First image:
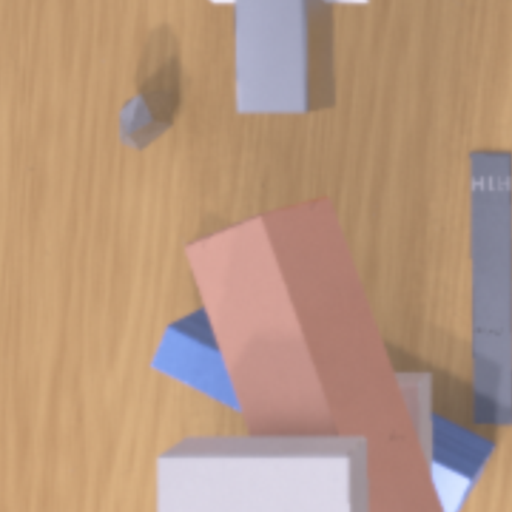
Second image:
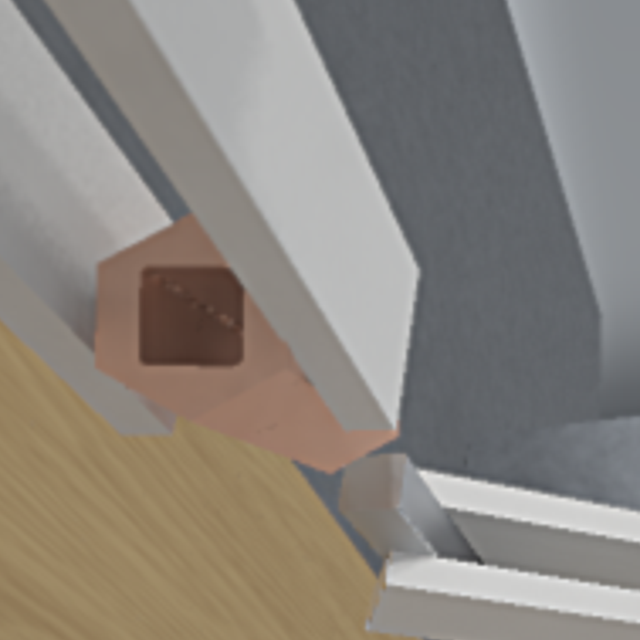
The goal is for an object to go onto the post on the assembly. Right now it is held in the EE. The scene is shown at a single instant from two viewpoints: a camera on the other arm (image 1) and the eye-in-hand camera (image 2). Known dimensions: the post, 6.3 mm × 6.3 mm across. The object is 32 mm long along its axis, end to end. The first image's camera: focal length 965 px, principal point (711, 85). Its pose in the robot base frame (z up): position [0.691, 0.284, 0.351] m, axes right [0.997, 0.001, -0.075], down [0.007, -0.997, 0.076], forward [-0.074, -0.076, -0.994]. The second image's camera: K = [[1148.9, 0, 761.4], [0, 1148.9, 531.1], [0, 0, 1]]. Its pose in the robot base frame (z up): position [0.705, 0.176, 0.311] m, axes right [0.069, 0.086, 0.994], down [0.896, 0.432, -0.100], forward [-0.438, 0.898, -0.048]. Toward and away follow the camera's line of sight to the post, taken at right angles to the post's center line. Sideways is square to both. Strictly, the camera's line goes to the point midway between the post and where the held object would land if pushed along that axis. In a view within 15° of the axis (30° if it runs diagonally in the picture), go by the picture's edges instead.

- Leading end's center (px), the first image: (257, 223)
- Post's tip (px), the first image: (288, 109)
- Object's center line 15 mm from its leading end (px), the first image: (313, 379)
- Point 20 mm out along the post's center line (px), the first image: (294, 326)
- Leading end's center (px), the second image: (332, 399)
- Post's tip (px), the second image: (372, 482)
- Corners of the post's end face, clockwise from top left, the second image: (346, 456), (407, 453), (399, 508), (337, 511)
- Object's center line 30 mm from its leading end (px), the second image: (203, 323)
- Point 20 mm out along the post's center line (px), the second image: (283, 371)
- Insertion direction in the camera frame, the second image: [0.08, 0.43, 0.90]
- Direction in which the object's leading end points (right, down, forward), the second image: [-0.08, 0.06, 1.00]
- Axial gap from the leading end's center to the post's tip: 11 mm
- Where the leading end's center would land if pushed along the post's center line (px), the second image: (375, 454)
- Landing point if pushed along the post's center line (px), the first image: (254, 108)
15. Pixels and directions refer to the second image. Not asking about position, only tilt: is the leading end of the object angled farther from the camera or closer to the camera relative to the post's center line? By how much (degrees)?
Farther, 23°
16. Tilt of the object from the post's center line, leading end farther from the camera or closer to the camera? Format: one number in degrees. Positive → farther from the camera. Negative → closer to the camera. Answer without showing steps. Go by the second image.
23
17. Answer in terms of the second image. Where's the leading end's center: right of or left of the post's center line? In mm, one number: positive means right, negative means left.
2
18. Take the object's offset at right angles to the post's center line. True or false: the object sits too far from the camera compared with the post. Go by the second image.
True
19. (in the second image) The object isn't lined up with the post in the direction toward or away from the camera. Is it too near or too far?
Too far
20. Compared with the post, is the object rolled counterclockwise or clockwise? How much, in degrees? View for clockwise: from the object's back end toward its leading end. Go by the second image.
0°
